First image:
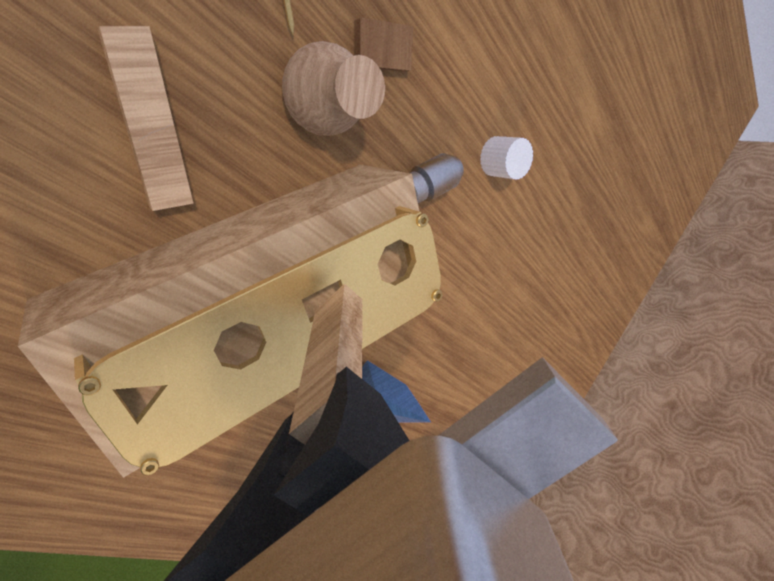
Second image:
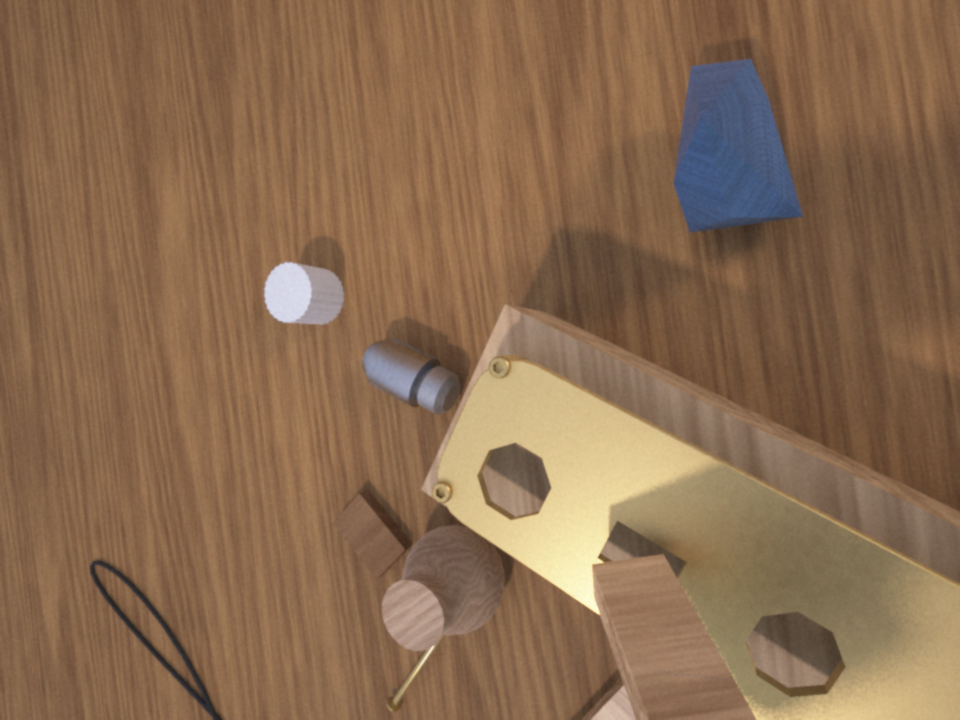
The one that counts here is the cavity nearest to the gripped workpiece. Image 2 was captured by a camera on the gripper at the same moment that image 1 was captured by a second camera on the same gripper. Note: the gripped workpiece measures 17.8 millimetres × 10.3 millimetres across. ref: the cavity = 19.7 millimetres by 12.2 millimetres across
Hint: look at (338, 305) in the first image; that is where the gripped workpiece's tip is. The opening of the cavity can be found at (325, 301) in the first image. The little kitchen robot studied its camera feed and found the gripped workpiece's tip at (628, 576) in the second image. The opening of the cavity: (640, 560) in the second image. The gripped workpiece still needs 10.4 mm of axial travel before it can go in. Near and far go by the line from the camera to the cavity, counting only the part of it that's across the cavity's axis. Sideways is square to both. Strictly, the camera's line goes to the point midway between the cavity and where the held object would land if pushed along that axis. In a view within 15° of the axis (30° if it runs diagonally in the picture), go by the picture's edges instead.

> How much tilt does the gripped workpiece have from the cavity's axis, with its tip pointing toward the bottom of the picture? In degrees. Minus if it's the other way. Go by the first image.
-24

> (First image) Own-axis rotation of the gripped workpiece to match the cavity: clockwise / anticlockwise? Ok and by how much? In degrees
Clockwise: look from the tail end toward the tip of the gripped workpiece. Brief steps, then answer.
Across its tip, its midline runs from (329, 297) to (347, 312)
Matched to the cavity, that would run from (335, 294) to (342, 315)
So it's rolled about 30° anticlockwise
Final answer: 30° clockwise

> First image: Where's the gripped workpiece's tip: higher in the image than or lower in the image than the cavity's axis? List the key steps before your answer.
Tip at (338, 305), cavity at (325, 301)
Gap along the axis ≈ 10.4 mm
Pushed straight in, it lands at (327, 297)
Its miss has a component of 4.2 px toward the top of the picture
Scale that way ≈ 2.3 px/mm
Offset = 4.2 / 2.3 = 1.8 mm
Final answer: Higher

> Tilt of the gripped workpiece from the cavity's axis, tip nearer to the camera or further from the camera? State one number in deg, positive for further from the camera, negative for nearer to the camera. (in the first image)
21

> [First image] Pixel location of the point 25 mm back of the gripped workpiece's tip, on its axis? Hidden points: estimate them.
(335, 335)

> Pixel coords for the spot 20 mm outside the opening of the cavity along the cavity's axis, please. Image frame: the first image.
(348, 317)

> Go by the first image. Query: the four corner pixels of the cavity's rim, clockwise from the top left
(301, 299), (340, 279), (348, 302), (310, 322)

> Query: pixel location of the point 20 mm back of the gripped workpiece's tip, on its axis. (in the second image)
(657, 640)

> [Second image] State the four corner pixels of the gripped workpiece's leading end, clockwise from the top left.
(591, 564), (663, 554), (663, 587), (593, 597)

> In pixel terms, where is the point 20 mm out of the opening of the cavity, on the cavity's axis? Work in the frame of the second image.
(630, 591)

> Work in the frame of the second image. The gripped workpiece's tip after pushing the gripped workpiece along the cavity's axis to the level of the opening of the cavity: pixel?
(633, 561)

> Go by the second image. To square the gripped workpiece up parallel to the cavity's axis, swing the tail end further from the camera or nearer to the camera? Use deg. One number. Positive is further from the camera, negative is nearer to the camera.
-10

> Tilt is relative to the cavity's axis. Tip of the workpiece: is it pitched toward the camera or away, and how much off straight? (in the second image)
Toward, 10°
